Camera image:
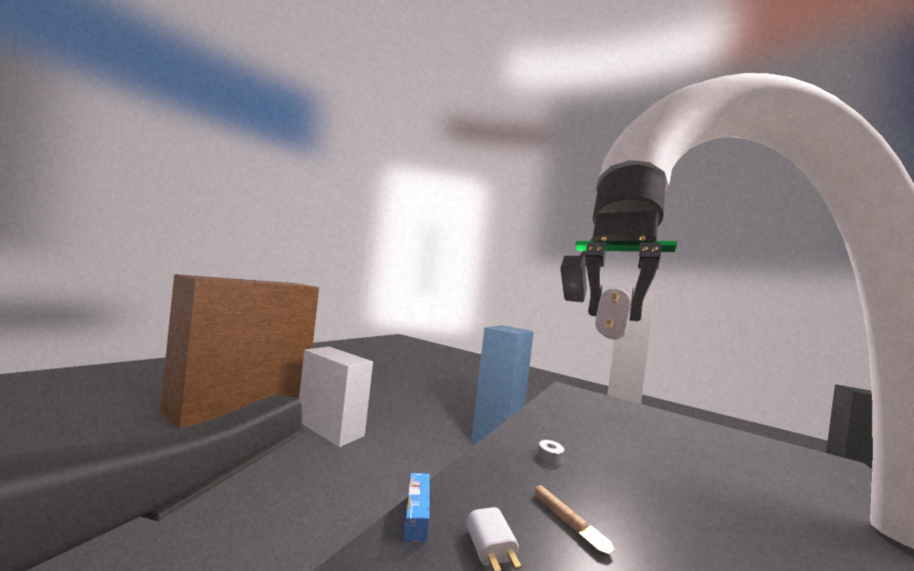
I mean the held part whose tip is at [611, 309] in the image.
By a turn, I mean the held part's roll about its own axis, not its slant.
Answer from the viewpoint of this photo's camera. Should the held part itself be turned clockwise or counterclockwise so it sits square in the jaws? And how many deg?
5° counterclockwise
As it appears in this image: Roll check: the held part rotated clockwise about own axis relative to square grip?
yes
